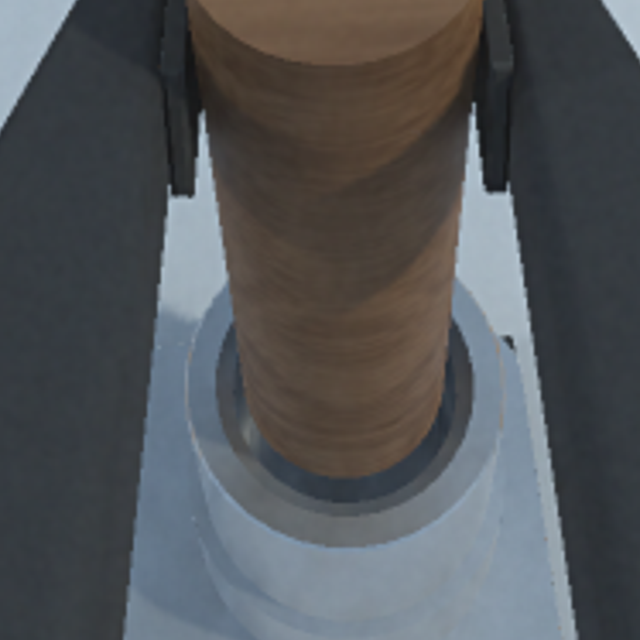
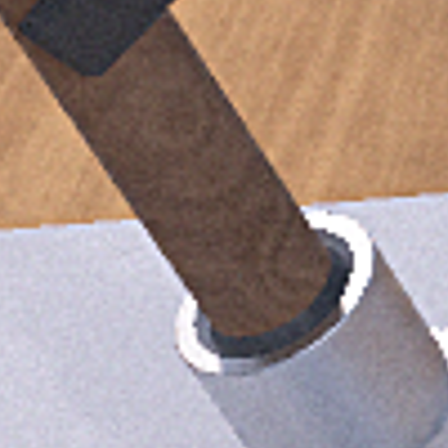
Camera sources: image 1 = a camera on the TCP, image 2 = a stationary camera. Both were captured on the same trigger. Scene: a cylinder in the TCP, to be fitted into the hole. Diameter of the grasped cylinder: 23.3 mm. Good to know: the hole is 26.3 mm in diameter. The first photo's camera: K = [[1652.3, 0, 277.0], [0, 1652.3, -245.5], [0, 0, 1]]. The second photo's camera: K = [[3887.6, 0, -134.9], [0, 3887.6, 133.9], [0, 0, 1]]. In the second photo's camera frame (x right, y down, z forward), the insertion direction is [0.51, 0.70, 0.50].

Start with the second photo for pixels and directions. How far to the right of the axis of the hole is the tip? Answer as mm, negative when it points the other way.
0

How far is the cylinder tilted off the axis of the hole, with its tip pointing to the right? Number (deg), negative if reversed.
0

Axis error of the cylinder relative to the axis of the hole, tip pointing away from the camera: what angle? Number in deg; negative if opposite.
0
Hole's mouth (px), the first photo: [344, 380]
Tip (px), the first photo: [343, 373]
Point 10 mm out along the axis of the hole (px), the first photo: [343, 347]
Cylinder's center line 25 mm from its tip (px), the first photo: [341, 286]
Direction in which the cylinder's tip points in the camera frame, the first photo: [0.04, 0.65, 0.76]
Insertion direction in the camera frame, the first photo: [0.04, 0.65, 0.76]
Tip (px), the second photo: [268, 286]
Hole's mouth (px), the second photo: [273, 292]
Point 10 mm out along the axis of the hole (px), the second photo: [245, 251]
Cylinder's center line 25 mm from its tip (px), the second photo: [199, 183]
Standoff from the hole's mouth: 2 mm
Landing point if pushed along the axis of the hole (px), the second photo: [273, 293]
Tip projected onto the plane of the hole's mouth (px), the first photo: [343, 379]

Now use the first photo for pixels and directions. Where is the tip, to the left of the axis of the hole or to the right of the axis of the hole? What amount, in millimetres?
0 mm

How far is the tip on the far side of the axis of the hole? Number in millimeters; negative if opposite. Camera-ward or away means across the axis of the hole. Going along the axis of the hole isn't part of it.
0
